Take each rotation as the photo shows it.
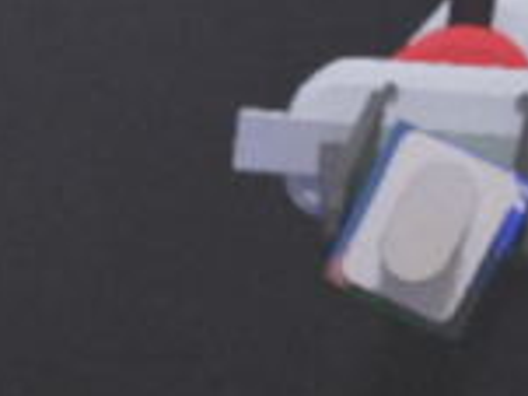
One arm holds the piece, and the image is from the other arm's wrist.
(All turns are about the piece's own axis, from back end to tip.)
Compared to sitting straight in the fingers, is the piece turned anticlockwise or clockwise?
clockwise
